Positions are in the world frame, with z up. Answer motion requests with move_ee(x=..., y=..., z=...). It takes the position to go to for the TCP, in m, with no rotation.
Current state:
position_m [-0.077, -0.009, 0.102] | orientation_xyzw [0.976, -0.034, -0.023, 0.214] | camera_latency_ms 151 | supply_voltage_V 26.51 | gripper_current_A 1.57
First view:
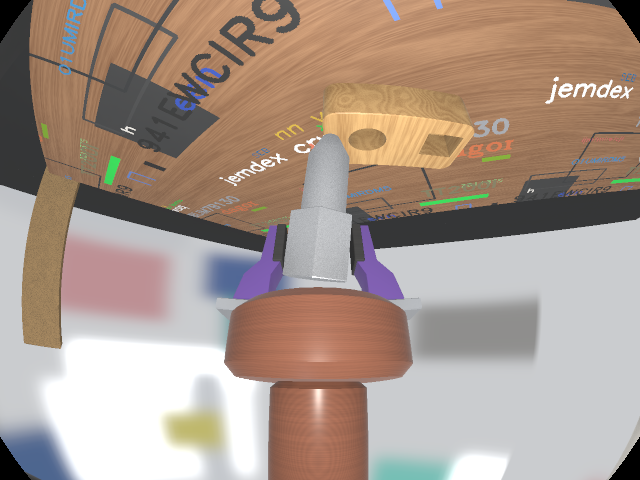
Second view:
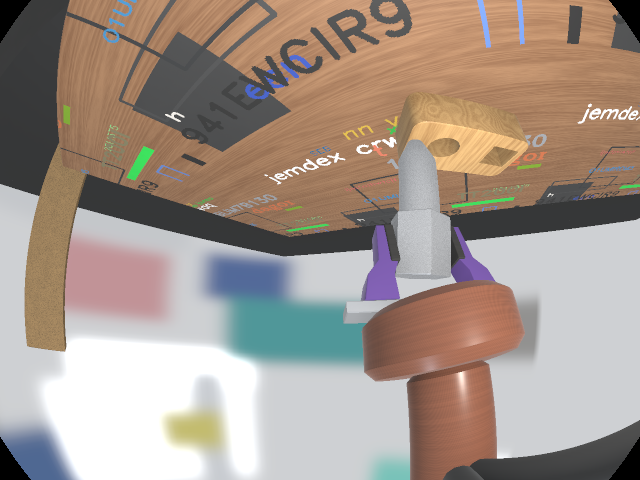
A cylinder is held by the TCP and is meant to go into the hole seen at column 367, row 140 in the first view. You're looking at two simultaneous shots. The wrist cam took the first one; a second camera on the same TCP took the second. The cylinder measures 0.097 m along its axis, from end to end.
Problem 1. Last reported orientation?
[0.976, -0.034, -0.023, 0.214]
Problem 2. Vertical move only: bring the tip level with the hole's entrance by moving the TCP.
move_ee(x=-0.077, y=-0.009, z=0.099)
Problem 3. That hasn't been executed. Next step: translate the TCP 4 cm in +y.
move_ee(x=-0.077, y=0.031, z=0.102)
